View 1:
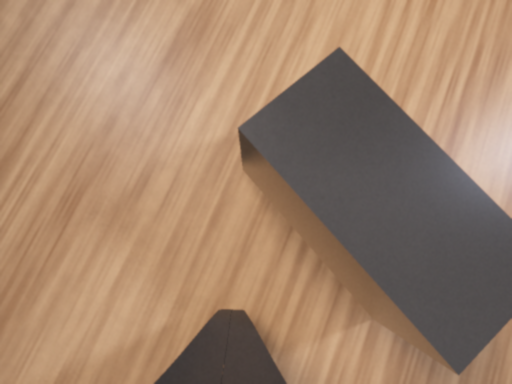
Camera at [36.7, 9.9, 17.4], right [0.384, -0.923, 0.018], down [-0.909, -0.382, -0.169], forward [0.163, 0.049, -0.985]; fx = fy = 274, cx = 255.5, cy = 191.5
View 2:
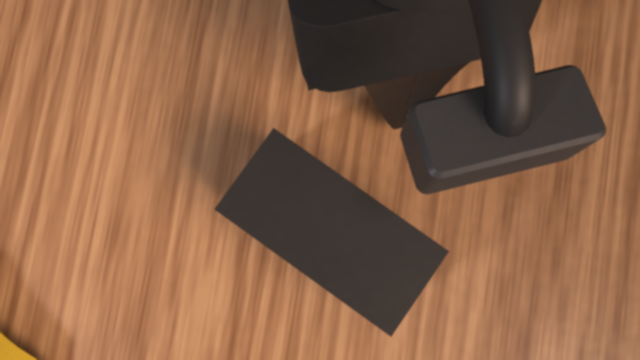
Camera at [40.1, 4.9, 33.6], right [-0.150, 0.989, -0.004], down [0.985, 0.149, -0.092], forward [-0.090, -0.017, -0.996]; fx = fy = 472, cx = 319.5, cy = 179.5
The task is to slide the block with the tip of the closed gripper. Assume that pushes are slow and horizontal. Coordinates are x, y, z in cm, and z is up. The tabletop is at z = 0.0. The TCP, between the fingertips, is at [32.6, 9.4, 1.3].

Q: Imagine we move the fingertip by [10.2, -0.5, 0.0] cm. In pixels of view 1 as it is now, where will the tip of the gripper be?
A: [305, 152]

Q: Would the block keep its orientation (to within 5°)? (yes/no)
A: no
